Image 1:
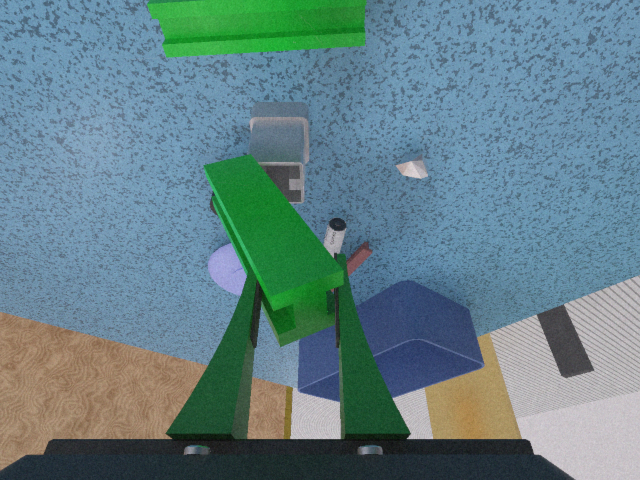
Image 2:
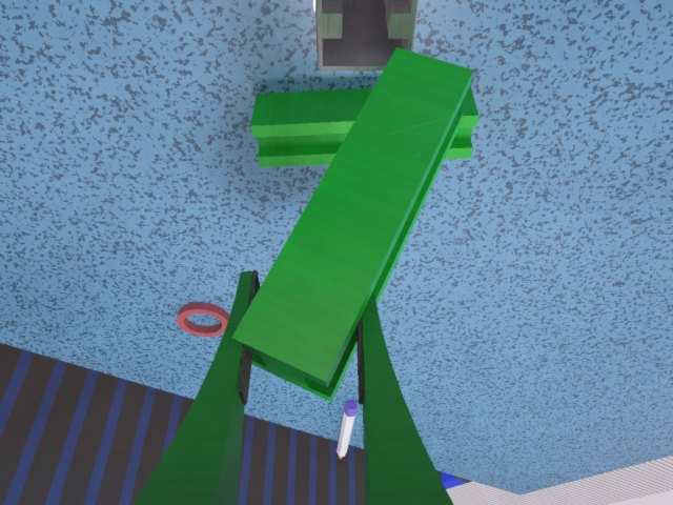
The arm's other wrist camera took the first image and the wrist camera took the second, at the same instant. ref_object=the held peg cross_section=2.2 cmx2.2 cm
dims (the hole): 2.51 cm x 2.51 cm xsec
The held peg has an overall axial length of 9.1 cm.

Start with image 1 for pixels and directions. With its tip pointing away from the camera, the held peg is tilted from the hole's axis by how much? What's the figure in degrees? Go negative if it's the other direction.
20

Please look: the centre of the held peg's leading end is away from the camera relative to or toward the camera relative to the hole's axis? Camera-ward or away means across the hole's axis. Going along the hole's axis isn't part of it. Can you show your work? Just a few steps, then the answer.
Image 1: tip at x=232, y=180, hole at x=276, y=184
Image 2: tip at x=430, y=87, hole at x=365, y=26
Let g be the gap along the axis, d the offset away from image 1's camera, and s the offset to the right in image 1
s ≈ -21.3 mm
In image 1 it looks 0.9 mm out along the axis: 0.68 g + 0.73 d + 0.06 s = 0.9
In image 2 it looks 18.1 mm out along the axis: 0.47 g - 0.83 d - 0.31 s = 18.1
Solving: g = 11.2 mm, d = -7.5 mm
Answer: toward

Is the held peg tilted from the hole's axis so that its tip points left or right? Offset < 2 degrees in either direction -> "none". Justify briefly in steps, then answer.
Tip at x=232, y=180
50 mm back along its center line: x=266, y=237
If it were straight, that would be at x=213, y=268
The difference has a component of 48.0 px right
At about 2.68 px/mm, that's 48.0 / 2.68 = 17.9 mm
Its rear end leans asin(17.9 / 50) = 21° that way, so its tip points left
Answer: left
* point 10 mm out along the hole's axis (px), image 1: x=274, y=198
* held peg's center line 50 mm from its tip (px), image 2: x=359, y=226
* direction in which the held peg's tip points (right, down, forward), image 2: [0.43, -0.82, 0.38]
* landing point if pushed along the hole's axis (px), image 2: x=426, y=66
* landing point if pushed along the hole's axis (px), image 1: x=235, y=165

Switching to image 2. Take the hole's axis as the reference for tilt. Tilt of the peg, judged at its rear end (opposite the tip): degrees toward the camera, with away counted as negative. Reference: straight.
-9°

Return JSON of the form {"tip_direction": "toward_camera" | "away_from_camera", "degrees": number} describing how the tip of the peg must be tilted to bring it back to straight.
{"tip_direction": "away_from_camera", "degrees": 9}
